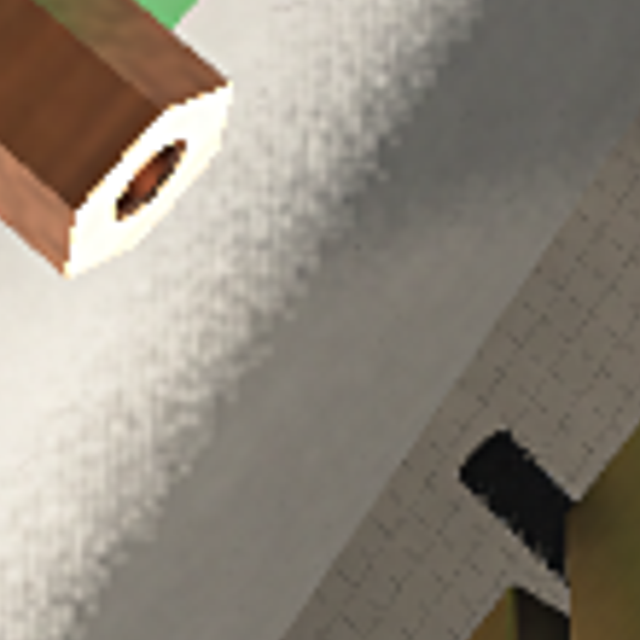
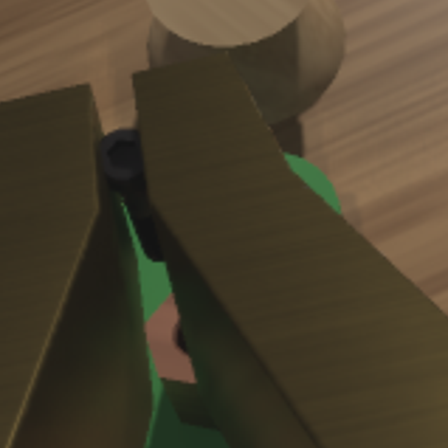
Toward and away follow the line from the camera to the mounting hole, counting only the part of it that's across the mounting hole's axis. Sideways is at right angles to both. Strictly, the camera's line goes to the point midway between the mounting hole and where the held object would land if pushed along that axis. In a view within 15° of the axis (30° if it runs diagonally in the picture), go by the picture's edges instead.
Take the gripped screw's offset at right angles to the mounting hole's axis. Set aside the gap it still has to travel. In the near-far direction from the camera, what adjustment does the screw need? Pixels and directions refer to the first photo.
Move it nearer the camera.
